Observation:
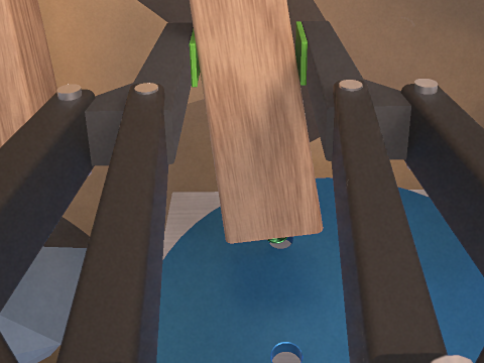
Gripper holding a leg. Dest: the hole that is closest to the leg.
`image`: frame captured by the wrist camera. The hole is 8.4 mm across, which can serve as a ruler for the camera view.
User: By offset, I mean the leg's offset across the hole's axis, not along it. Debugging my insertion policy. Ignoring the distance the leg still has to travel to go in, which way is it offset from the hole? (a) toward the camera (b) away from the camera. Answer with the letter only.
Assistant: a
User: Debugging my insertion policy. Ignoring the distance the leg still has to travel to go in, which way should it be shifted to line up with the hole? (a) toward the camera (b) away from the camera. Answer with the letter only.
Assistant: b
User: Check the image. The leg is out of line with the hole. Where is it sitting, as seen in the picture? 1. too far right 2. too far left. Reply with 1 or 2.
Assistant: 2
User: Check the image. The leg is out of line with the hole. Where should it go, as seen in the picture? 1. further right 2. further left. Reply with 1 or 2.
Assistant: 1
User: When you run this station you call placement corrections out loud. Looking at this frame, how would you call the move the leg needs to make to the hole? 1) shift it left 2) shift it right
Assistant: 2
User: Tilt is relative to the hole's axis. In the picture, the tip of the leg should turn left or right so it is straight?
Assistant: left
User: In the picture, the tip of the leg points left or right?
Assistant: right
